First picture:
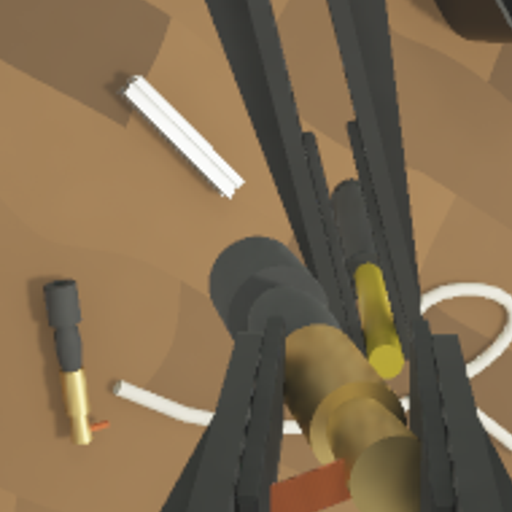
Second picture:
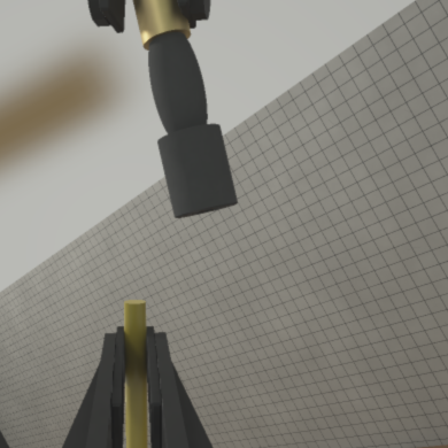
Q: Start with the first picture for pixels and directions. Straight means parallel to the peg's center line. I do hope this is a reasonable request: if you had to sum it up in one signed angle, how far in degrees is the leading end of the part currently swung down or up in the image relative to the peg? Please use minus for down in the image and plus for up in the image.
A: +3°
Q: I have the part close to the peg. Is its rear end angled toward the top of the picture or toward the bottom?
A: Bottom
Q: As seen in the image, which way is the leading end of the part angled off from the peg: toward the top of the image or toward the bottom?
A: top
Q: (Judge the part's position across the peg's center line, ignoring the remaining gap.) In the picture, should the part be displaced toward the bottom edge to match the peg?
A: Yes
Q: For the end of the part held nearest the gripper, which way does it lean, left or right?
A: right
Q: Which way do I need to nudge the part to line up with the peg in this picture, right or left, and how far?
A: Right, 20 mm
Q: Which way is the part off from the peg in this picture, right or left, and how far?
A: Left, 20 mm
